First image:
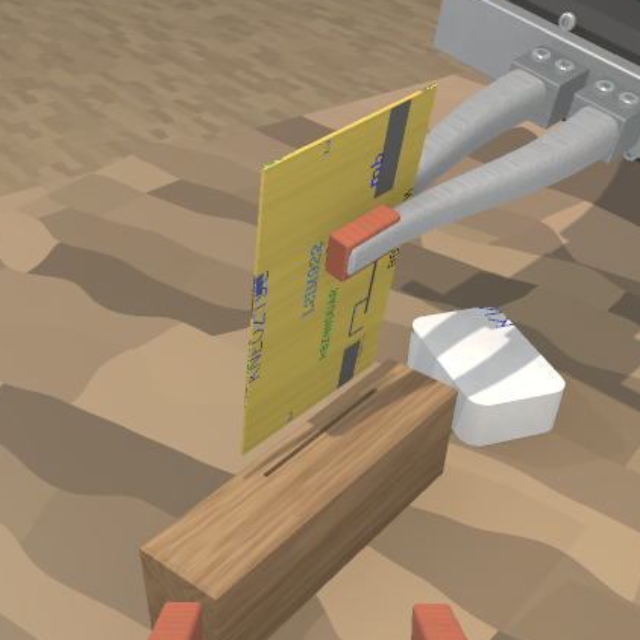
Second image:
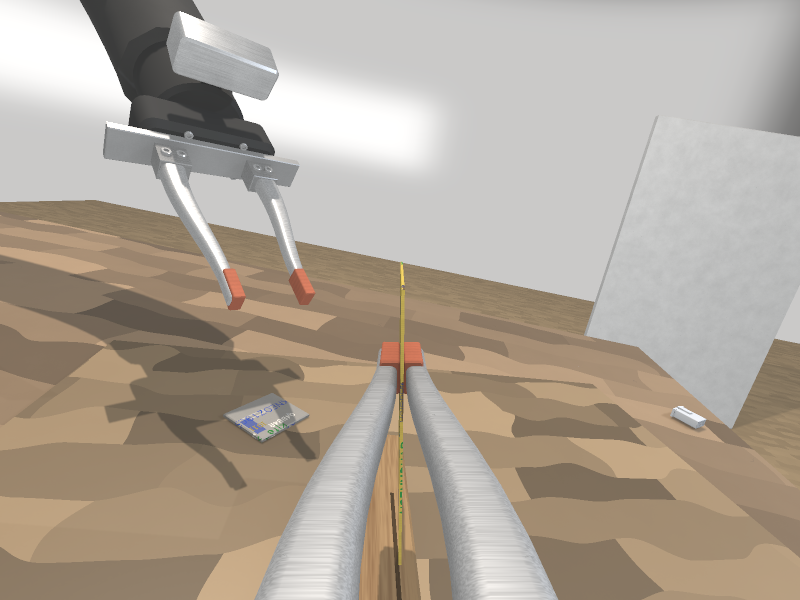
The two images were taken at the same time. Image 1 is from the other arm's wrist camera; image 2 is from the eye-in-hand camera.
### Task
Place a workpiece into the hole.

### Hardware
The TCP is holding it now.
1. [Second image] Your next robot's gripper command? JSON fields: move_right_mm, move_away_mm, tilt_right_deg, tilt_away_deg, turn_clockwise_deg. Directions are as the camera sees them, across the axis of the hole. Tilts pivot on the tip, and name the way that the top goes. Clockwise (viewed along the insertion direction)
{"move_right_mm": 2.4, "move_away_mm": -7.6, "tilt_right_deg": 10, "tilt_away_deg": -2, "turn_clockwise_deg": -4}
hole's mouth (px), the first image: (323, 429)
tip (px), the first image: (309, 407)
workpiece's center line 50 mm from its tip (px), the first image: (333, 264)
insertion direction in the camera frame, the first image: [-0.03, 0.71, 0.70]
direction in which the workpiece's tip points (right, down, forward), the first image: [-0.11, 0.59, 0.80]
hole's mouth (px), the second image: (395, 549)
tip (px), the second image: (399, 502)
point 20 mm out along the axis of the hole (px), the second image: (405, 505)
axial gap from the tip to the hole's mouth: 14 mm
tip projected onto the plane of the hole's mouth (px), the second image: (393, 530)
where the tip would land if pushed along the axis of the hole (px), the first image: (308, 443)
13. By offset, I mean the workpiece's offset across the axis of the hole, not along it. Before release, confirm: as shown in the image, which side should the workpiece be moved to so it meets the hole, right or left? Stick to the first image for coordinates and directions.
Right
